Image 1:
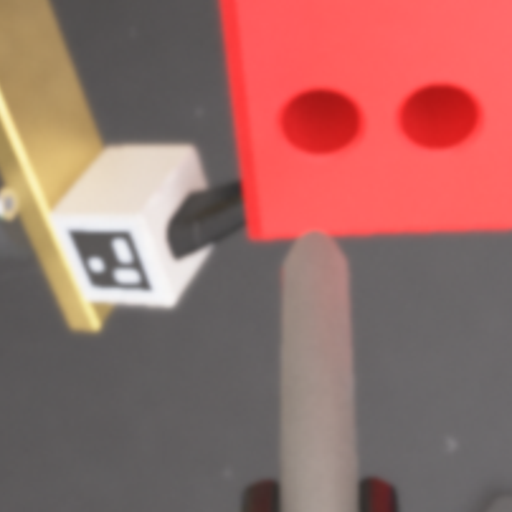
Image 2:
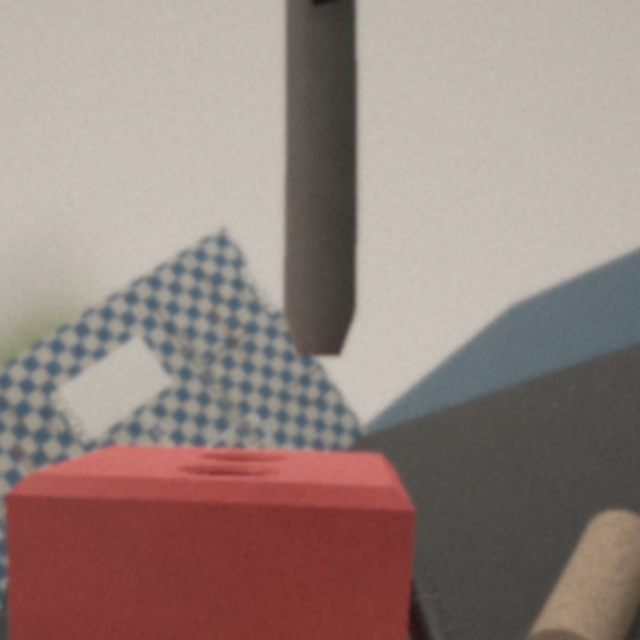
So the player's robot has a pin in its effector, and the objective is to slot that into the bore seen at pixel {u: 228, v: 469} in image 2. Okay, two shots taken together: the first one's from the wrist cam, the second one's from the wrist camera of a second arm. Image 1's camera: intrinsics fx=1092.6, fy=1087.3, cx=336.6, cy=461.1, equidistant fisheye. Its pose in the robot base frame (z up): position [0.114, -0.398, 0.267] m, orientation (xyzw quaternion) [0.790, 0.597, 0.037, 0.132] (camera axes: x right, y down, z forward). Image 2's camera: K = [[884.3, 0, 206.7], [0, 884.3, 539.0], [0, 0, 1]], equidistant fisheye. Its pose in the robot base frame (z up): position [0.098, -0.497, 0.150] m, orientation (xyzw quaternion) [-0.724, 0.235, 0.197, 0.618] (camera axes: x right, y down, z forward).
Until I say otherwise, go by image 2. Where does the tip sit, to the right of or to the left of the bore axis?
right
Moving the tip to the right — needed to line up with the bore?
no
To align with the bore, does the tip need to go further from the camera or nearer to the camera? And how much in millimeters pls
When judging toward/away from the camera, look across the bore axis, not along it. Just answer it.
further, 1.9 mm
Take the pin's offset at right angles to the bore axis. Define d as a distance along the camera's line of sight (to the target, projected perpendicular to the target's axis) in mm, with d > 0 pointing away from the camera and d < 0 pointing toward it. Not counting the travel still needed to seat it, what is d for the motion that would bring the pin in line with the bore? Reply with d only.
1.9
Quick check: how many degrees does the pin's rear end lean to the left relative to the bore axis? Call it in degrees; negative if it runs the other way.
0.0
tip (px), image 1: (315, 244)
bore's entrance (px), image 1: (320, 125)
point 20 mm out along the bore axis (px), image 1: (323, 230)
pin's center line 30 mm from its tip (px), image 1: (318, 445)
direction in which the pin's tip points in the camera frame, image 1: [-0.02, -0.77, 0.64]
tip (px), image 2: (318, 356)
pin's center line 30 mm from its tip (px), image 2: (321, 59)
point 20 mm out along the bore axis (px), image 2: (232, 268)
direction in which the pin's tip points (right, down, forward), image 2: [-0.02, 0.98, 0.19]
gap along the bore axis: 11.5 mm
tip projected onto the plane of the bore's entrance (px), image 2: (315, 474)
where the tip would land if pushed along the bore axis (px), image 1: (314, 185)
